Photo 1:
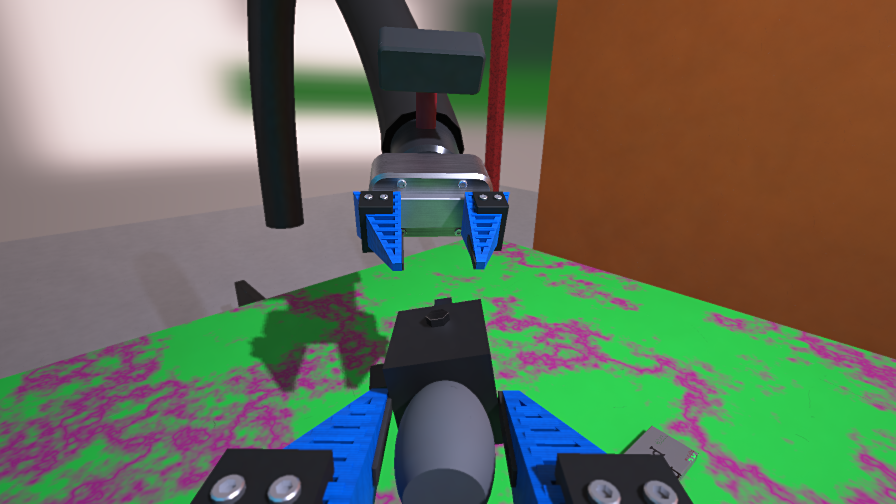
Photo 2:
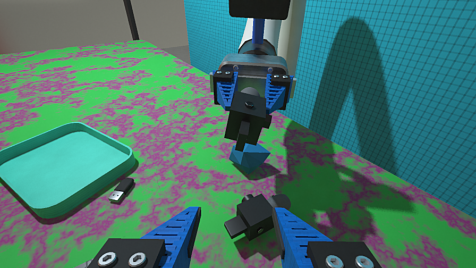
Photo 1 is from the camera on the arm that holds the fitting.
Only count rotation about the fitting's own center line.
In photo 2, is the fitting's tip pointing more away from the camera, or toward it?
Toward

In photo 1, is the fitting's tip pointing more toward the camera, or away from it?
Away

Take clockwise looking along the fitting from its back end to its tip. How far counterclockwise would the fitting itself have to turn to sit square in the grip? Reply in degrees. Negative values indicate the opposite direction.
-10
